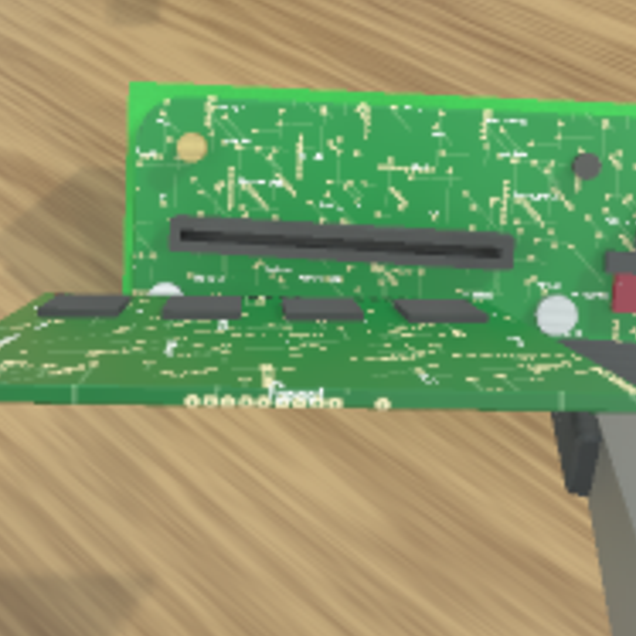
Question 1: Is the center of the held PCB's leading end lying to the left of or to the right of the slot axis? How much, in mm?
9 mm left

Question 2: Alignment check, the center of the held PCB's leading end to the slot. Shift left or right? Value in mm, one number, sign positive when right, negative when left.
9

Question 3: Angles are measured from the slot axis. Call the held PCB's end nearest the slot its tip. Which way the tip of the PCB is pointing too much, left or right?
It points too much to the left.

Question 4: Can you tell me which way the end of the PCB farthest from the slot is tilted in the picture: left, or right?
Right

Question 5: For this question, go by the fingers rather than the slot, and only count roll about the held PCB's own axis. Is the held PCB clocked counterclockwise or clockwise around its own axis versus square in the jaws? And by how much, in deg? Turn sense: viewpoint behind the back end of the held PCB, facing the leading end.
2° counterclockwise

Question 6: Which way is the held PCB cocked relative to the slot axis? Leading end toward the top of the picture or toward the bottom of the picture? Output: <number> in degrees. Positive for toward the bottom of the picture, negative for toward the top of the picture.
3

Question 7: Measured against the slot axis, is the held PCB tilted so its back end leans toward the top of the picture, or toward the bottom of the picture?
up

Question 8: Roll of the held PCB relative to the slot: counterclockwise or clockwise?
counterclockwise

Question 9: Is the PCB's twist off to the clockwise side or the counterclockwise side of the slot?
counterclockwise

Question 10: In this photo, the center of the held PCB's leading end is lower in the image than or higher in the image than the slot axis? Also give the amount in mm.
1 mm lower

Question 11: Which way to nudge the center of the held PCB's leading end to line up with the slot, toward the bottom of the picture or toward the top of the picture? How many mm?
1 mm up
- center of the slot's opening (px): [339, 244]
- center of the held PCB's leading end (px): [263, 301]
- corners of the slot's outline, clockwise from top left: [183, 229], [500, 247], [499, 259], [182, 240]
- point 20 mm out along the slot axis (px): [337, 258]

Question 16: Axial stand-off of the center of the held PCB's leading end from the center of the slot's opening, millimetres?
Hard to tell from nearly end-on: about 41 to 63 mm. A side view would help.
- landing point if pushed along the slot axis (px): [288, 247]
